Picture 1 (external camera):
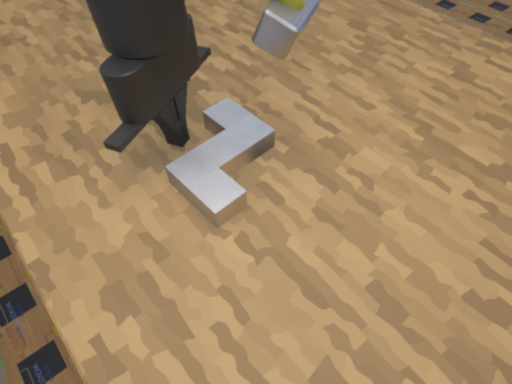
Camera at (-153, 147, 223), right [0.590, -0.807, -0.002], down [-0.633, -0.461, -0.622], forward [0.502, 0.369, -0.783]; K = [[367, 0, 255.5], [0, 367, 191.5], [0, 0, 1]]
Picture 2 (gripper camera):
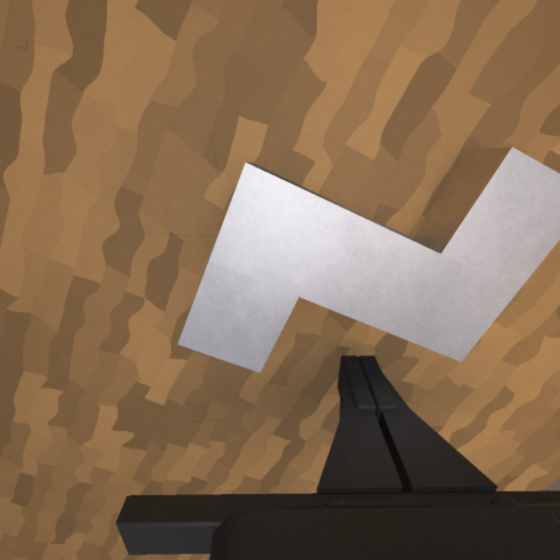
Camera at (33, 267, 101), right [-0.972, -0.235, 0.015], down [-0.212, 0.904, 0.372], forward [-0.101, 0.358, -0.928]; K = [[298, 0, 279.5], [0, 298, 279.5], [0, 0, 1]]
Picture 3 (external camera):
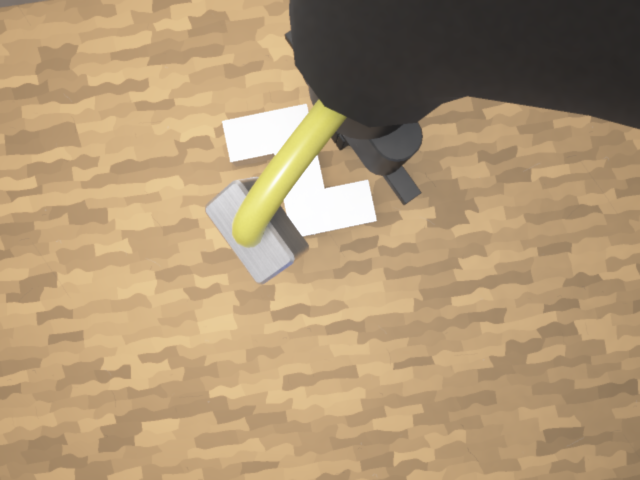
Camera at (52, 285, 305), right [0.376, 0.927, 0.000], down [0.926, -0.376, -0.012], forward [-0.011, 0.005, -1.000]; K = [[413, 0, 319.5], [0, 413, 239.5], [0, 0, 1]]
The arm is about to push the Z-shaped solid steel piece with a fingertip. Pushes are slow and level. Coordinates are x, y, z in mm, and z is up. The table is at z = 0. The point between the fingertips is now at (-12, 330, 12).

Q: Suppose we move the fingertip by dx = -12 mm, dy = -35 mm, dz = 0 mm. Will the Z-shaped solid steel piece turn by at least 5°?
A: Yes

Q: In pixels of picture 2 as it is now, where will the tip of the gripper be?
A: (424, 292)
